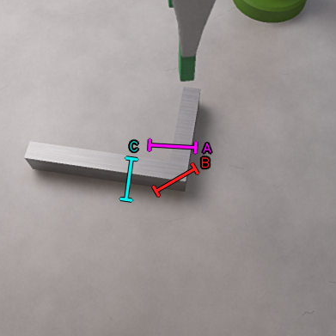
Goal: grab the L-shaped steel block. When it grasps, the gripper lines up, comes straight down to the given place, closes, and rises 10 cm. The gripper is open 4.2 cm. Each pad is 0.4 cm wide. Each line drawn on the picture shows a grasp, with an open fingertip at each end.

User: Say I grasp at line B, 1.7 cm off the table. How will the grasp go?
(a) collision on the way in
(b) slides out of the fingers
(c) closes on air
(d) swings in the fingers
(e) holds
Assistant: b
